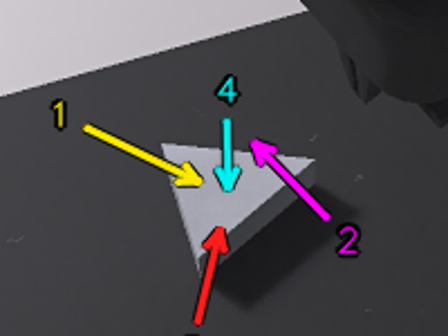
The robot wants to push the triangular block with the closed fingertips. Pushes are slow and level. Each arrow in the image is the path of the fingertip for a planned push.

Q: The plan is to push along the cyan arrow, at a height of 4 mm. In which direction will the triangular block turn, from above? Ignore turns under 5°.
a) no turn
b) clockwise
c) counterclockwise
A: a

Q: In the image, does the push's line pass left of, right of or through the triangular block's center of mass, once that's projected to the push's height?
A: Through it

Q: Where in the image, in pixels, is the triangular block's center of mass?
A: (226, 198)

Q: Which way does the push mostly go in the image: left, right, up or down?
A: down

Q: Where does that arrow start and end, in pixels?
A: From (226, 121) to (227, 187)
